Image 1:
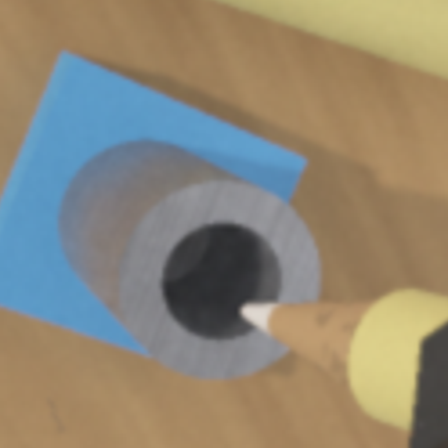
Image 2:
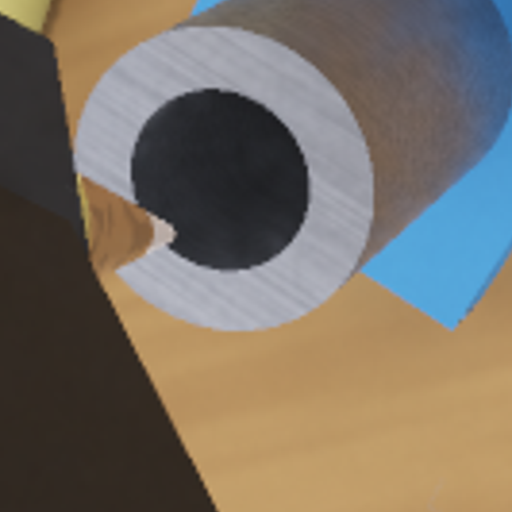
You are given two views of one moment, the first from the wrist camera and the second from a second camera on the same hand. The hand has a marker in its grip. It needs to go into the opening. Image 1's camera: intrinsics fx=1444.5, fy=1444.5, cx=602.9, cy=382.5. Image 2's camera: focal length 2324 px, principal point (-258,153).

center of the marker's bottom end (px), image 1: (247,311)
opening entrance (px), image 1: (222,281)
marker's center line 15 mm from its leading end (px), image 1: (333,336)
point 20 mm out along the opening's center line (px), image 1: (277,323)
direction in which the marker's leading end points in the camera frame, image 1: [-0.71, -0.19, 0.67]
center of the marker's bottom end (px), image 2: (165,233)
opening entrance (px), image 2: (218,180)
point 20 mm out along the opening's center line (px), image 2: (102,260)
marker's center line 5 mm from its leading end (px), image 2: (135,232)
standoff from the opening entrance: 11 mm
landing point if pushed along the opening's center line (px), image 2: (227,189)
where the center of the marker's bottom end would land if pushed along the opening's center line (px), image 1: (217,288)
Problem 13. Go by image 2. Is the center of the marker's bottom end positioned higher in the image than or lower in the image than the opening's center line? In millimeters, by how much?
lower, 1 mm
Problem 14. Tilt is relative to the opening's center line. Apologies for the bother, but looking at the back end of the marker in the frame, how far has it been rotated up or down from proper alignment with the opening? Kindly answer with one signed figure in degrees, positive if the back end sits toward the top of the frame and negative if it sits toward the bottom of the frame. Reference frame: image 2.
+16°
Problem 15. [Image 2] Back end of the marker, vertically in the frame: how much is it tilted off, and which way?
16°, up
